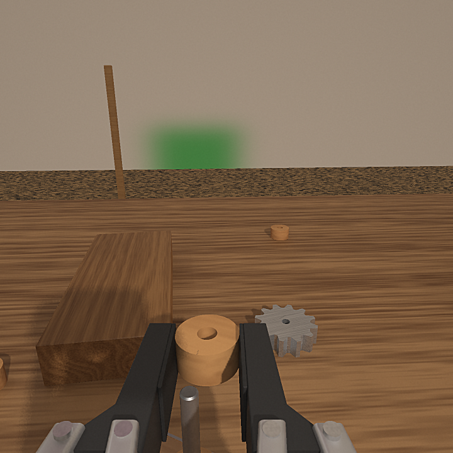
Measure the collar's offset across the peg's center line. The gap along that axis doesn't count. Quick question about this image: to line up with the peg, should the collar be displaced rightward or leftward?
It should be displaced leftward.
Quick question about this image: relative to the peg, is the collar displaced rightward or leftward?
It's displaced rightward.
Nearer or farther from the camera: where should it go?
nearer
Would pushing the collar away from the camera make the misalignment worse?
Yes
